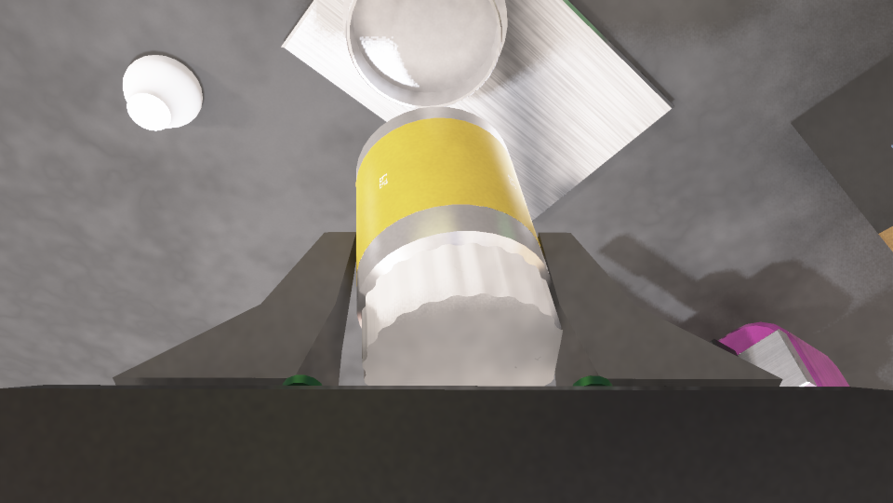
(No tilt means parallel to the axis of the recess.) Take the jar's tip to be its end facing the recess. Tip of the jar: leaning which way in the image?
Left

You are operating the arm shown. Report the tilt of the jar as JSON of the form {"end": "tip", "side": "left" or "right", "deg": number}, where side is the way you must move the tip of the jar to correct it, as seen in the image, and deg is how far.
{"end": "tip", "side": "right", "deg": 7}

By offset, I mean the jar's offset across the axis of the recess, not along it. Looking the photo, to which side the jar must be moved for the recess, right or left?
Left

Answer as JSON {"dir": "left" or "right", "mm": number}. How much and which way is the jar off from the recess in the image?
{"dir": "right", "mm": 4}

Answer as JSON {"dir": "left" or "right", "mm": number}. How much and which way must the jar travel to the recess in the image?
{"dir": "left", "mm": 4}

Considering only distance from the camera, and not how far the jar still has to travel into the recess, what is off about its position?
It is too far from the camera

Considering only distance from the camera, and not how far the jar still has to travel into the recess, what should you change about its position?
Move it closer to the camera
